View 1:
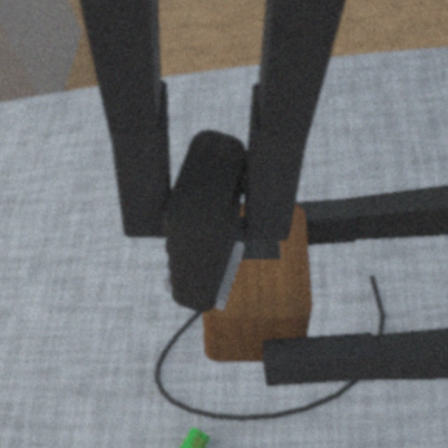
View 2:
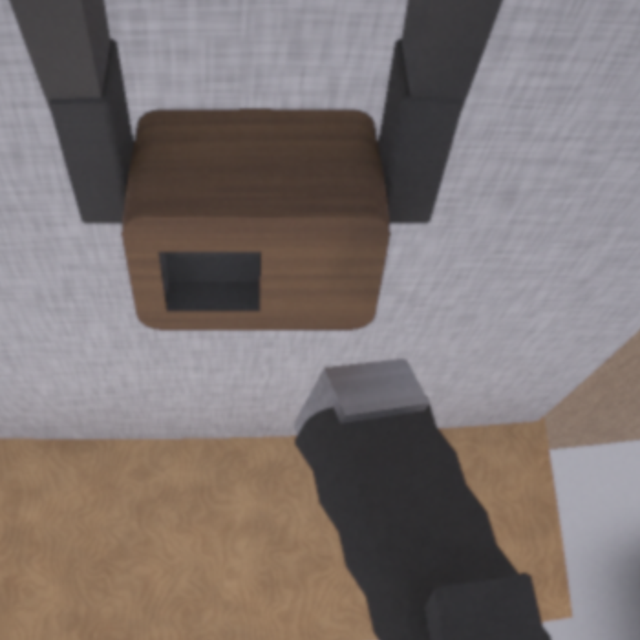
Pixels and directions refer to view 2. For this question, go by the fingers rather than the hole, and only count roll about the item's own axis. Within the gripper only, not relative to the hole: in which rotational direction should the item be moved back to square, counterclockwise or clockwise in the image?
Counterclockwise
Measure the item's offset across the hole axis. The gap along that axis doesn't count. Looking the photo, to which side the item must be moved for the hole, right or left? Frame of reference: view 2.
Left
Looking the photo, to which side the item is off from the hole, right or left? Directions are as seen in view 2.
Right
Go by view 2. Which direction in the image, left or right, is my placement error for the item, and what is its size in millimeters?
Right, 21.9 mm
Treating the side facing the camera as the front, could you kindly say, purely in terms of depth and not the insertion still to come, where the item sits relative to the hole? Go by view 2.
Behind it
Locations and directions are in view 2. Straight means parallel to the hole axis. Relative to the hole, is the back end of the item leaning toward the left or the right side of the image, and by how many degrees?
Toward the right side, 18 degrees
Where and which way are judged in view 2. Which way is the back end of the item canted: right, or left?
It's canted right.
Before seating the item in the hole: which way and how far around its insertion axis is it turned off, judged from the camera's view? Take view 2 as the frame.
clockwise 17°
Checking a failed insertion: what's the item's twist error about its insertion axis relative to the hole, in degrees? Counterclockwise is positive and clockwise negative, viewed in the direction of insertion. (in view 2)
-17°
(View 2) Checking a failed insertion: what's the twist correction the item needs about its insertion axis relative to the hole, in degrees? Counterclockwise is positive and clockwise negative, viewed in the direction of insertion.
17°
